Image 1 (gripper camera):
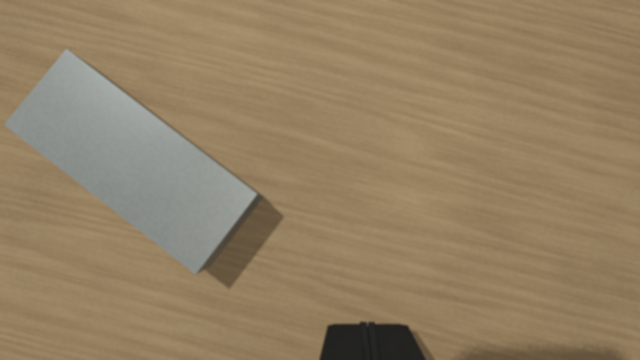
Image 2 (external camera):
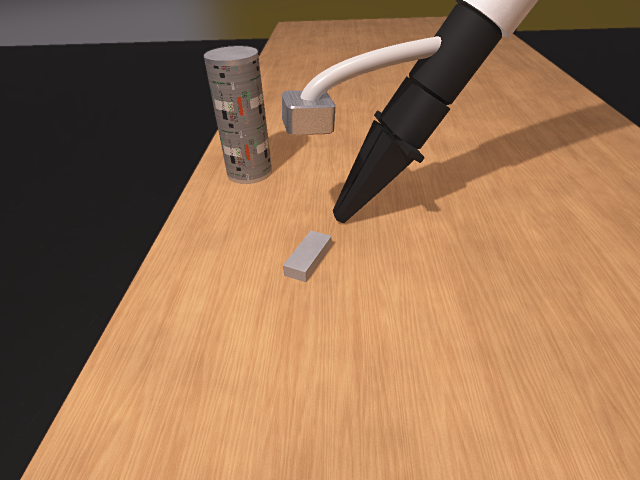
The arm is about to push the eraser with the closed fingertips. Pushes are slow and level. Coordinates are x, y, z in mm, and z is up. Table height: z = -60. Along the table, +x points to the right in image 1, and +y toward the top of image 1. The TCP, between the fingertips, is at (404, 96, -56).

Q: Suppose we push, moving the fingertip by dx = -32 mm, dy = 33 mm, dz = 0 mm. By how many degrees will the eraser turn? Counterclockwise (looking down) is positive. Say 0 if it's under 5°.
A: 8
